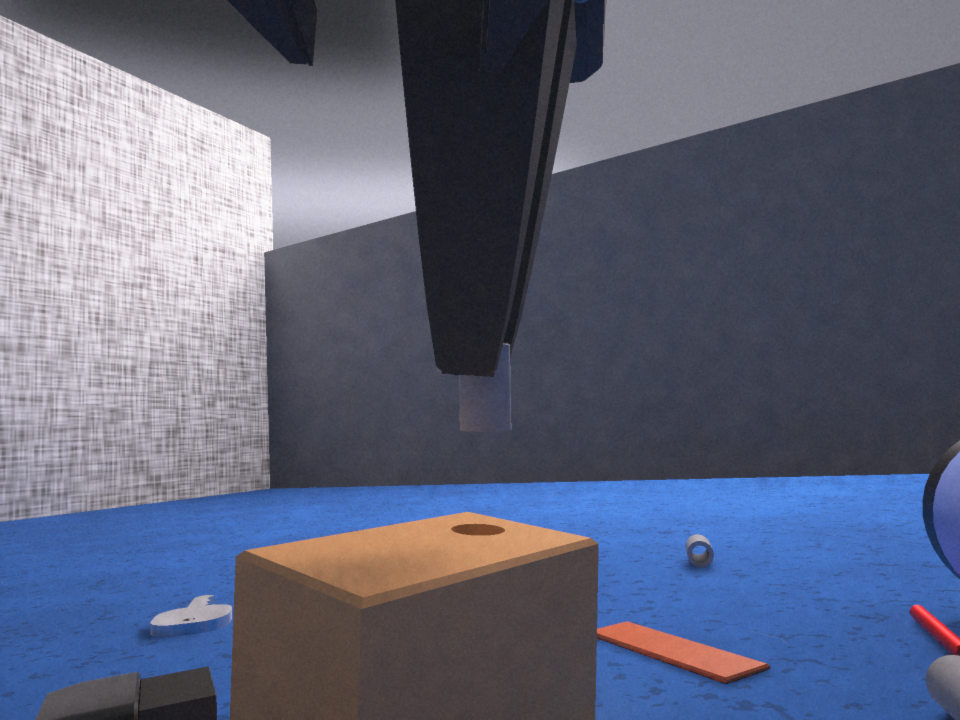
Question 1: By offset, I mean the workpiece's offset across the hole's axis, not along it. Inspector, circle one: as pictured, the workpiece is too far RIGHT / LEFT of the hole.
Right

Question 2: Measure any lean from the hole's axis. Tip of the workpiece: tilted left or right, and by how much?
Right by 2°
